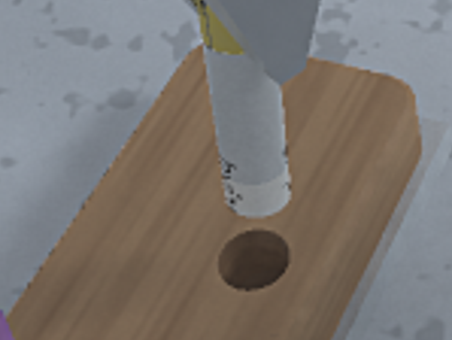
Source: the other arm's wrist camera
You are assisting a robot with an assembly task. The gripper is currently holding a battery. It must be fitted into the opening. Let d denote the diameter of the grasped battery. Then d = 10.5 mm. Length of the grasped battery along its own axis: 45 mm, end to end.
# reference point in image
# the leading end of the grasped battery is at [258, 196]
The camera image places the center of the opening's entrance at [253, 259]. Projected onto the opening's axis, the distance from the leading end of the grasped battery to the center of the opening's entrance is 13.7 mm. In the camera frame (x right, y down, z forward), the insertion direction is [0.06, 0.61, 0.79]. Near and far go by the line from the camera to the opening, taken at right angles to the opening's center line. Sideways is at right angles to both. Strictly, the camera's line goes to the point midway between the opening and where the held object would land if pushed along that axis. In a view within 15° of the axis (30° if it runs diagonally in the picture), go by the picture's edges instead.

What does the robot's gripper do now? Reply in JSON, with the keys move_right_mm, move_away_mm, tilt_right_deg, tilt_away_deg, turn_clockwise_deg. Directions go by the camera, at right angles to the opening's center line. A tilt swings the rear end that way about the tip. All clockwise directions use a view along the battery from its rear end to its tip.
{"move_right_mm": -4.2, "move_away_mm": -1.7, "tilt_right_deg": -9, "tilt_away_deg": -6, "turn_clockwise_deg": 0}
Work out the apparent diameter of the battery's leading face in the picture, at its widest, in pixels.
63 px
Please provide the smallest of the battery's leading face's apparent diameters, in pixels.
43 px
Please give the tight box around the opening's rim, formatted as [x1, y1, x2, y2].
[217, 229, 290, 290]
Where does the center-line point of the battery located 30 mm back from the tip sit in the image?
[240, 48]
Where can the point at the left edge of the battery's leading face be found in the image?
[227, 203]
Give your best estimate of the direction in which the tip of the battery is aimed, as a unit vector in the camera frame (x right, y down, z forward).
[-0.04, 0.72, 0.69]
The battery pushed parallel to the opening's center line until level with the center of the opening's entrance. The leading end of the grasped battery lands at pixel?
[274, 243]
